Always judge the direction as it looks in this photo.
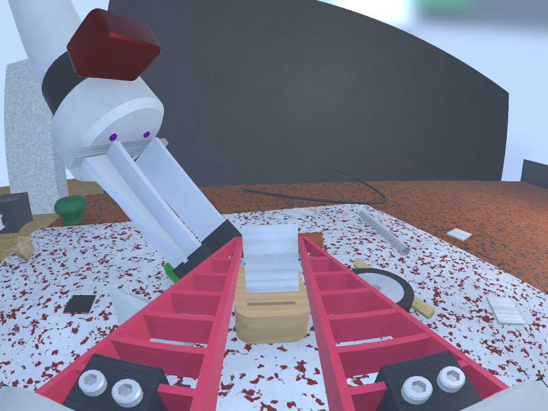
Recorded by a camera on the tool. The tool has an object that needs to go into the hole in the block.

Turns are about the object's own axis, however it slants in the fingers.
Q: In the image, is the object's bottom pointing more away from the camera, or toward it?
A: Away
